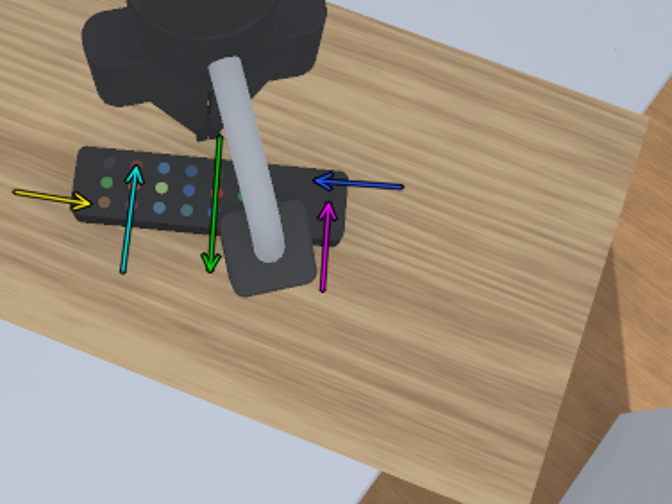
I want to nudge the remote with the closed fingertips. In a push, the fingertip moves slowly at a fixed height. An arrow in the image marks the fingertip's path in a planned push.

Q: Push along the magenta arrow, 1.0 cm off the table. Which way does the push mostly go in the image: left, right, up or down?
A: up

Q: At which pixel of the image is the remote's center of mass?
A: [209, 196]

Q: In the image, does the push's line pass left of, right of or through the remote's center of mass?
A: Right of it

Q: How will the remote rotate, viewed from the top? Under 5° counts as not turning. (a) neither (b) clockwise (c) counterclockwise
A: c
